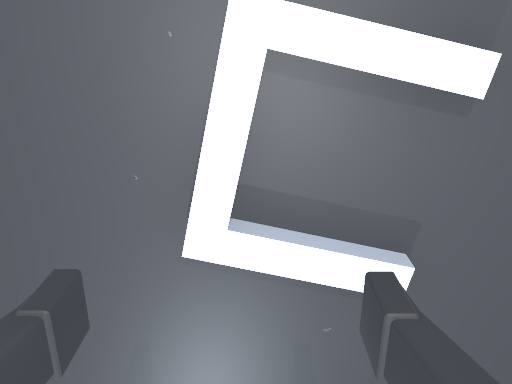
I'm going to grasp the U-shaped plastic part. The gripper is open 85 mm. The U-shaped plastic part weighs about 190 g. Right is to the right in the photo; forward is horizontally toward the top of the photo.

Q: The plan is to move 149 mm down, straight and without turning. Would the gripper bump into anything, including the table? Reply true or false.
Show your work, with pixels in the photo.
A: Path of the gripper's tip: (223, 301) to (241, 163)
Height above the table: 158 mm to 9 mm
Nothing is in the way.
Answer: false

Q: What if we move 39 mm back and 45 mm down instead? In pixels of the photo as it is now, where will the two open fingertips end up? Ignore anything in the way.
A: (137, 315) and (330, 316)

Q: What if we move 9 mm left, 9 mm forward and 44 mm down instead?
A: (101, 217) and (315, 218)

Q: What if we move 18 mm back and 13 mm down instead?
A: (107, 321) and (349, 323)

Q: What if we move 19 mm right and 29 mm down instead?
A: (166, 252) and (395, 254)

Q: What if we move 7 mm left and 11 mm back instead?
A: (69, 328) and (337, 330)
